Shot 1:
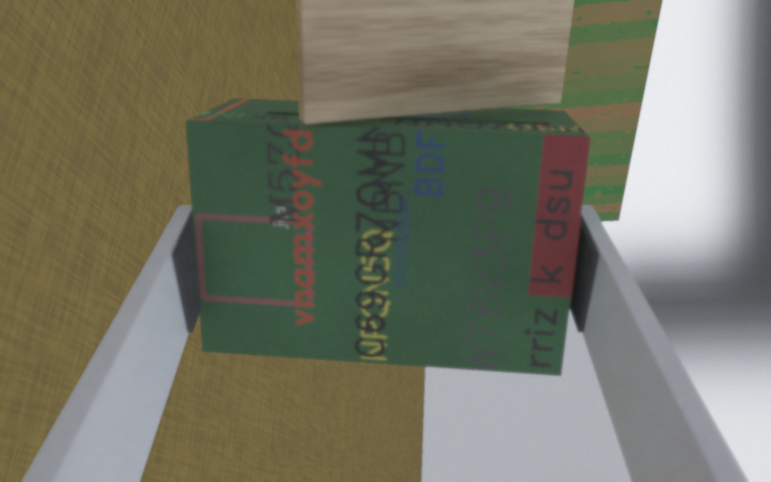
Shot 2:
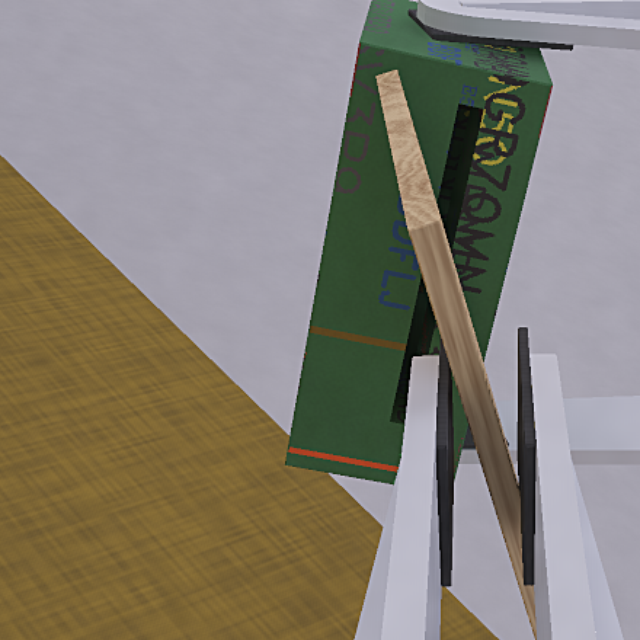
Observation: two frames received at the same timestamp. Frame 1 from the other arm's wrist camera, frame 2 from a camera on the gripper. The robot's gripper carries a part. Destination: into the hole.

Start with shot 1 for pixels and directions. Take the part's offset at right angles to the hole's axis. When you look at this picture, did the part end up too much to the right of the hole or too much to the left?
right
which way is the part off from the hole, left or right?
right
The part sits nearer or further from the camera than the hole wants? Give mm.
Further, 0.7 mm.
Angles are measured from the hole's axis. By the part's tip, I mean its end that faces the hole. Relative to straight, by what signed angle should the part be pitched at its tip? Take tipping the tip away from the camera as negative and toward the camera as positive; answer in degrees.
+5°
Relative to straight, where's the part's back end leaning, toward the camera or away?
It's leaning toward the camera.
